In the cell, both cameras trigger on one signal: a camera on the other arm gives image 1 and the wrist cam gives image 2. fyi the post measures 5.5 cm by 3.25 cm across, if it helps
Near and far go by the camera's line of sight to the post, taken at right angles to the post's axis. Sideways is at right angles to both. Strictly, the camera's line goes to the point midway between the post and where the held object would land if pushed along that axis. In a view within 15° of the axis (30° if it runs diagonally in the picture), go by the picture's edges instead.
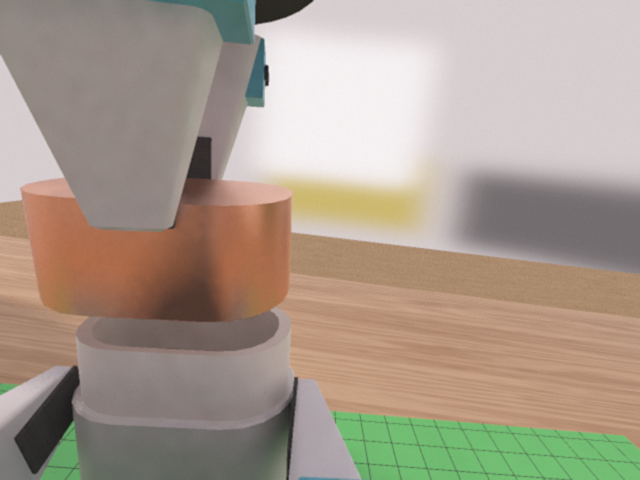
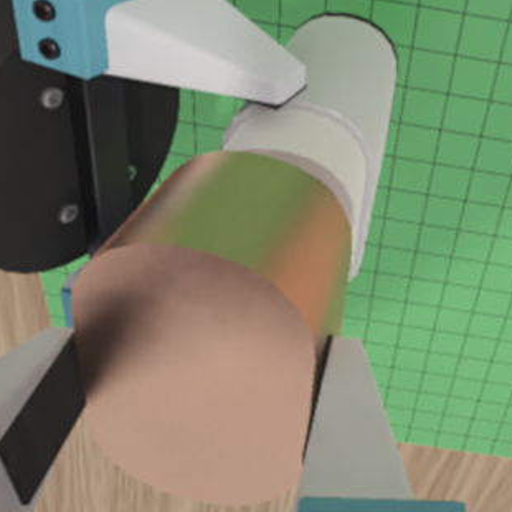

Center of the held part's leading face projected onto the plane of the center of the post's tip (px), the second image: [269, 244]
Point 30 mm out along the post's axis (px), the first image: [188, 214]
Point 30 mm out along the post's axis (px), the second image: [226, 374]
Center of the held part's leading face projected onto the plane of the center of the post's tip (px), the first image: [176, 323]
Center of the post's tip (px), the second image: [273, 257]

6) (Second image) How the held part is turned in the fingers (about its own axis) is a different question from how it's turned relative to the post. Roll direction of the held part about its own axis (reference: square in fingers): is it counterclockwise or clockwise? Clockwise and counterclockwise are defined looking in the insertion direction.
Clockwise
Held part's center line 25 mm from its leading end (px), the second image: [195, 389]
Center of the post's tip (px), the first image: [190, 322]
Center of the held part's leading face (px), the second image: [253, 280]

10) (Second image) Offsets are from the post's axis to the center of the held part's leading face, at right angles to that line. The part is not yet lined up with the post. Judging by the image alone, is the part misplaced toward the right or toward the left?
Toward the left
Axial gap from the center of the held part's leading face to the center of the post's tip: 11 mm

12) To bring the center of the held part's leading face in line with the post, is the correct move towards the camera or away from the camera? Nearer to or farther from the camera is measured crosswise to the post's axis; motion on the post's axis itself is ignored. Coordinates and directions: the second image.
Away
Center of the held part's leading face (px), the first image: [175, 284]
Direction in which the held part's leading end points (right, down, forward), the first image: [-0.06, 0.96, 0.28]

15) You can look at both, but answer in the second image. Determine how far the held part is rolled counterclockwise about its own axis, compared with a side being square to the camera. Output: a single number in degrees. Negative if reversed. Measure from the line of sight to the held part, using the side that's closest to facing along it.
18

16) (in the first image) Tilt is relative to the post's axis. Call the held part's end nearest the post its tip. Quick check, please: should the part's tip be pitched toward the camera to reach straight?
Yes

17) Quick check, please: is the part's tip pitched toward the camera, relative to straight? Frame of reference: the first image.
No
